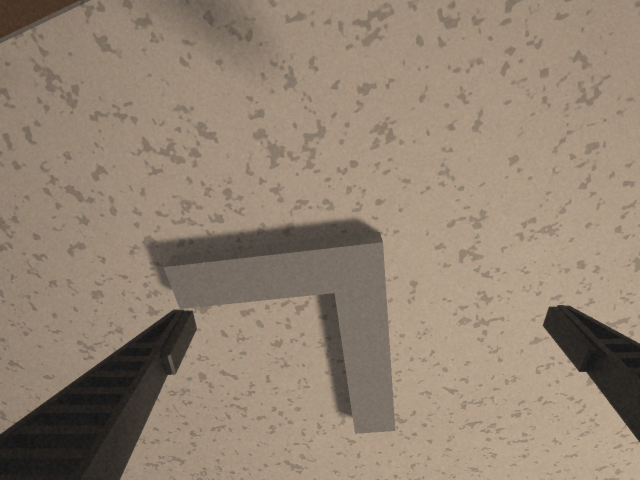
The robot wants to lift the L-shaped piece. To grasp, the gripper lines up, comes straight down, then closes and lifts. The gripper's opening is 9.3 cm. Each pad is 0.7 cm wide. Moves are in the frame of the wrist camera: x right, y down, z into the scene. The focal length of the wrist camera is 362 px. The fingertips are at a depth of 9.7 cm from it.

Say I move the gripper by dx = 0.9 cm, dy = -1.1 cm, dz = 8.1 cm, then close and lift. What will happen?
A finger hits the L-shaped piece on the way in.

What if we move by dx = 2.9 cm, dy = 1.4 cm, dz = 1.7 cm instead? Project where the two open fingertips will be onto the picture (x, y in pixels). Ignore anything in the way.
(306, 352) and (604, 349)

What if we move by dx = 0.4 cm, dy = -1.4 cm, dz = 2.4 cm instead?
(231, 260) and (511, 256)

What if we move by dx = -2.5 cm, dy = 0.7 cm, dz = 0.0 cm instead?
(101, 345) and (448, 342)

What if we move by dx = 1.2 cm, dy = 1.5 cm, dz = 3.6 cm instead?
(261, 339) and (516, 336)

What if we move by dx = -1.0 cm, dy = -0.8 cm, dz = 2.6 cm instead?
(191, 280) and (466, 276)

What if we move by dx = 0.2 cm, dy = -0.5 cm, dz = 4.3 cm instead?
(238, 281) and (479, 277)

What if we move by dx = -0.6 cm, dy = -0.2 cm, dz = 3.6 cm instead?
(213, 292) and (466, 289)
